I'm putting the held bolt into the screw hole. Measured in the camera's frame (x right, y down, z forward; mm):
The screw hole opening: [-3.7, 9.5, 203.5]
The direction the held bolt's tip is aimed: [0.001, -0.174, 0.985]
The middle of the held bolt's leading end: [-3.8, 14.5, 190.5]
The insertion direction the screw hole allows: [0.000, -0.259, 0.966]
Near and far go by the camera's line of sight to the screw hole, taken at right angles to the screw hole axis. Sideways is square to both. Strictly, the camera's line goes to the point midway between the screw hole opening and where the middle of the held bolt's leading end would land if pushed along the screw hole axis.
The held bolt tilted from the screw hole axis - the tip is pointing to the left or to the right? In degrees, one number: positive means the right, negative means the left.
0

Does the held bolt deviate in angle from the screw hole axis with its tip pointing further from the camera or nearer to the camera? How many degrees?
Further, 5 deg

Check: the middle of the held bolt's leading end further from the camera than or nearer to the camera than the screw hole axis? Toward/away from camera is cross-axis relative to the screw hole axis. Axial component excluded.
Further
